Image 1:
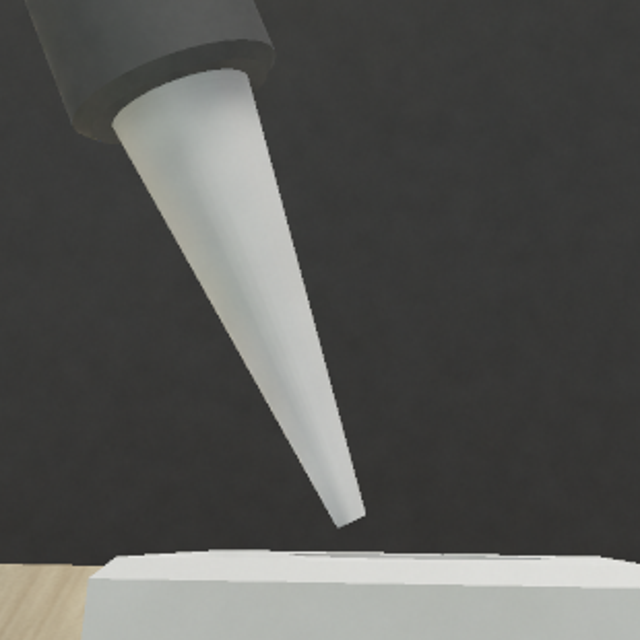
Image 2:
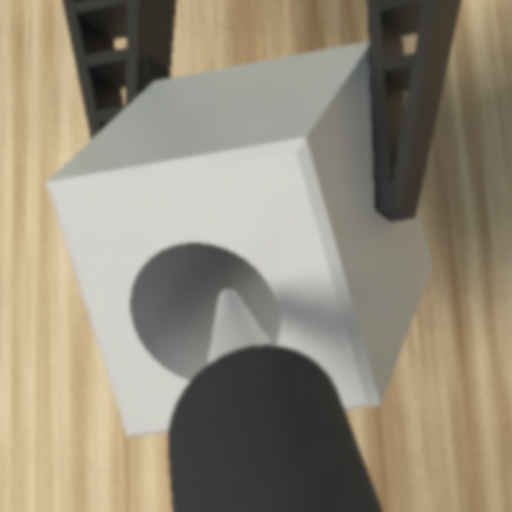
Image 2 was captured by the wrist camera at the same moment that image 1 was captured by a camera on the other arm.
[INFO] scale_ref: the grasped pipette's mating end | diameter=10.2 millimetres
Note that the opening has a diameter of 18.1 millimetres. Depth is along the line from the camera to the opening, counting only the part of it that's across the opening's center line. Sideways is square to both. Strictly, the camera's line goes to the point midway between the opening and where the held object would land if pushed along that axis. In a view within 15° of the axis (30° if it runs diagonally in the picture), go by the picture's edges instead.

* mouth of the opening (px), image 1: (419, 556)
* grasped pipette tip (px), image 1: (351, 521)
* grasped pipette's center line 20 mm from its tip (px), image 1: (242, 252)
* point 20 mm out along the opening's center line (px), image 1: (430, 270)
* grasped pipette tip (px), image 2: (227, 297)
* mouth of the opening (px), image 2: (204, 314)
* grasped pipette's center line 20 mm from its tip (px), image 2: (243, 370)
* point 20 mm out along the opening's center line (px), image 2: (133, 422)
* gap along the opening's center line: 0.0022 m
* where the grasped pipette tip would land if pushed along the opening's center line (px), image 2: (234, 287)
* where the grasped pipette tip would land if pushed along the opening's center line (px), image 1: (349, 556)
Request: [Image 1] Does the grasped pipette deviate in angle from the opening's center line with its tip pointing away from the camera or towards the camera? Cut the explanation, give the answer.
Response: away
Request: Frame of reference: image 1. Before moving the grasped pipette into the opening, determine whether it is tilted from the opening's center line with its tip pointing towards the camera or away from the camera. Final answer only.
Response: away
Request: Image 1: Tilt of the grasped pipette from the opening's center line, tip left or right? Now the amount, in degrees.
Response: 26° right
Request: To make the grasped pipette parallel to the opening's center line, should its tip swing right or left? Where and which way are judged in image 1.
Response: left
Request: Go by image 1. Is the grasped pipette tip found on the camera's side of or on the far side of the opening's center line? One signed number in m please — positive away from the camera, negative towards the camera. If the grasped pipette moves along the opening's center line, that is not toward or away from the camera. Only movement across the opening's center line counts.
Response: -0.0025
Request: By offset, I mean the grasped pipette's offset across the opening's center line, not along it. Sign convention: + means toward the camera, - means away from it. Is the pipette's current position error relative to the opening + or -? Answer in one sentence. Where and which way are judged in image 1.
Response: The error is +.
